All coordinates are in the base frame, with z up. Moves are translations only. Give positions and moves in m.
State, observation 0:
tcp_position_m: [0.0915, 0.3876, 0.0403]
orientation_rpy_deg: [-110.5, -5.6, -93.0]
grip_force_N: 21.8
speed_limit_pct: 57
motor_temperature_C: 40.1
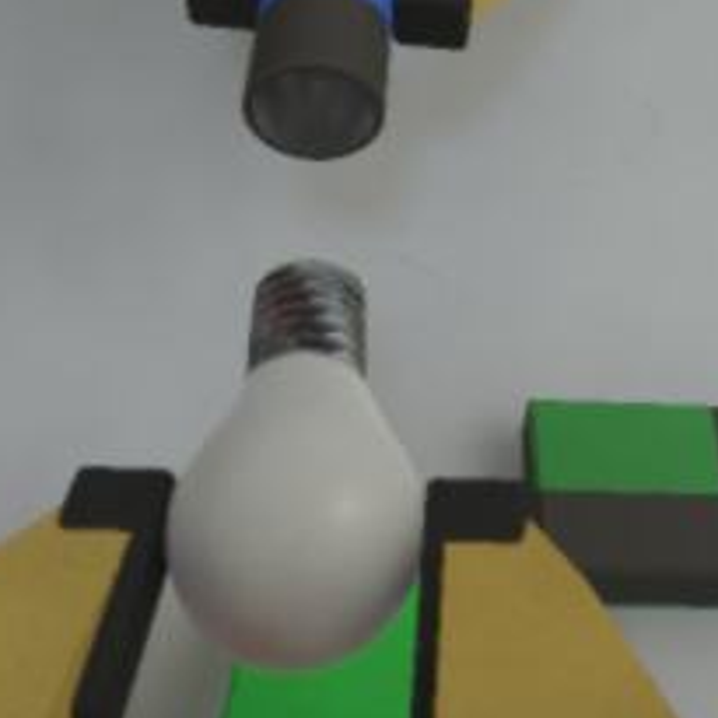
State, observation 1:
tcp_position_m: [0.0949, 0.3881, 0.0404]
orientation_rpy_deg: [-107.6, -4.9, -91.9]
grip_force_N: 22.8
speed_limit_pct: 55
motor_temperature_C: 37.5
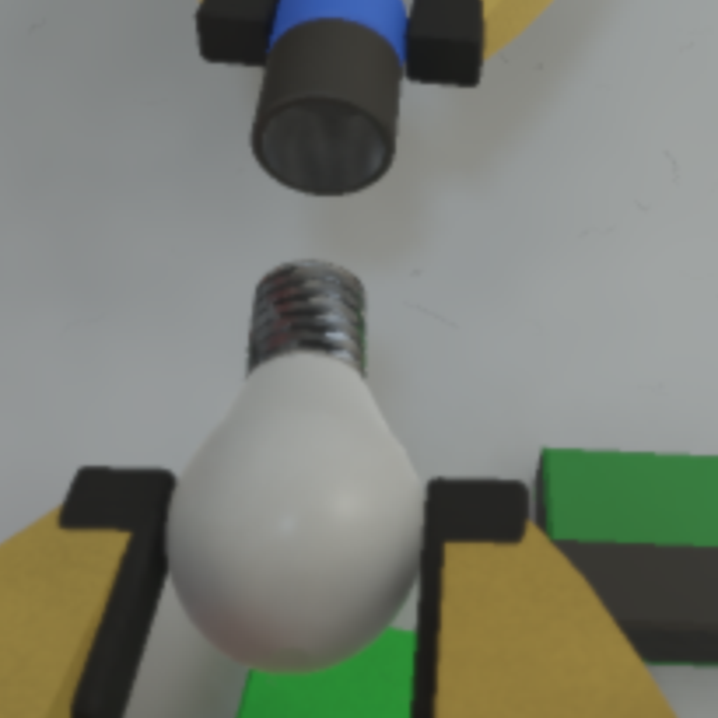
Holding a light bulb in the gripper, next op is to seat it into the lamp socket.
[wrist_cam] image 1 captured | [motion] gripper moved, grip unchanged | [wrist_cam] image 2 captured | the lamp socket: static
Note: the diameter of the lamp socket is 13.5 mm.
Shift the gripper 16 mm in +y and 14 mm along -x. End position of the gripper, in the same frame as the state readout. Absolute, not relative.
[0.0809, 0.4041, 0.0404]
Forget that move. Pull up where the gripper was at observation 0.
[0.0915, 0.3876, 0.0403]
